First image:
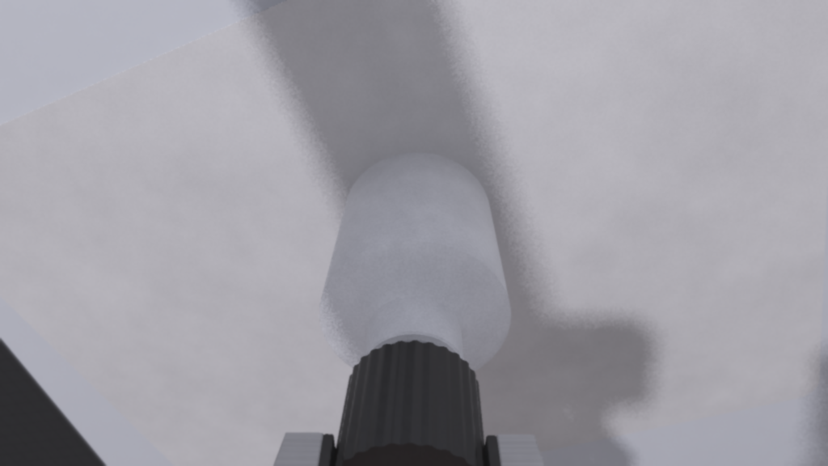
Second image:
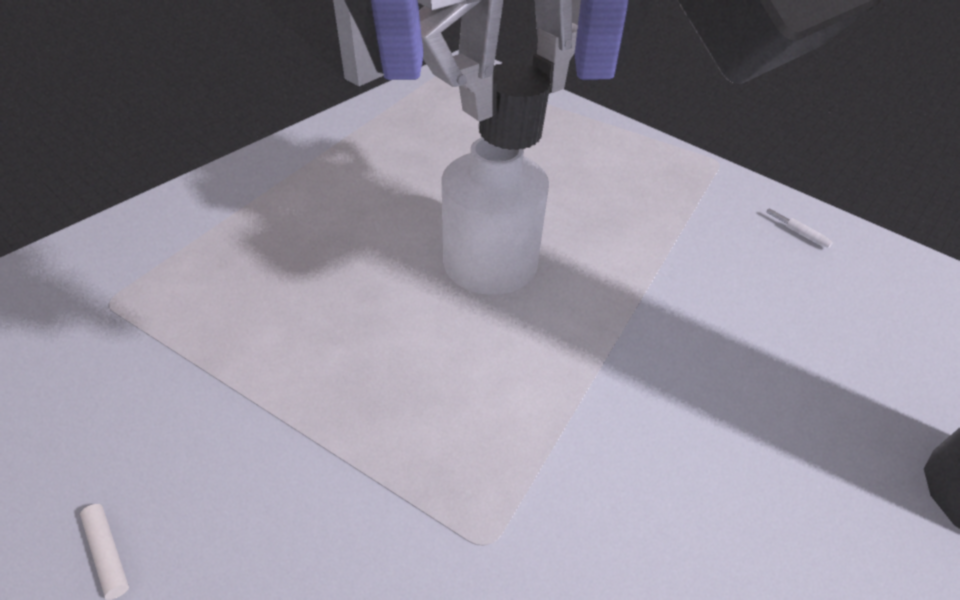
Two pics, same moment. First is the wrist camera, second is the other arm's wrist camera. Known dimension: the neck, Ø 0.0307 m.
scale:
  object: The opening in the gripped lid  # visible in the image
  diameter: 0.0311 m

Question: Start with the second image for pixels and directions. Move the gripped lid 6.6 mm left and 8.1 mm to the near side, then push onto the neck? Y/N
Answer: No. That move goes the wrong way. Swing the gripped lid's tail end 2 degrees left, pivoting on its leading end. Move the gripped lid 6.6 mm left and 8.1 mm to the far side. Then guide it straight on.
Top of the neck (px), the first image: (413, 370)
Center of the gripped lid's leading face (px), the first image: (413, 390)
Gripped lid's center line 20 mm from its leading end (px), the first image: (410, 455)
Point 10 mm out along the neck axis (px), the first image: (412, 396)
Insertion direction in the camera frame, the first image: [0.02, -0.54, 0.84]
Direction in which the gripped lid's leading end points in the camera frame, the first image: [0.03, -0.50, 0.86]
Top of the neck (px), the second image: (497, 148)
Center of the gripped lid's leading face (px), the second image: (510, 131)
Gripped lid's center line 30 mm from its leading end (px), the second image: (516, 79)
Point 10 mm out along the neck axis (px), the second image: (498, 133)
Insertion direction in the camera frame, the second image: [-0.03, 0.68, 0.73]
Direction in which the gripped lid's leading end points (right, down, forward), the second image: [-0.07, 0.66, 0.75]
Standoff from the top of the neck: 16.6 mm
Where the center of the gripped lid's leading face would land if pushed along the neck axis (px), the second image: (508, 157)
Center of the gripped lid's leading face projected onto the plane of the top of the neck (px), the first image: (414, 345)
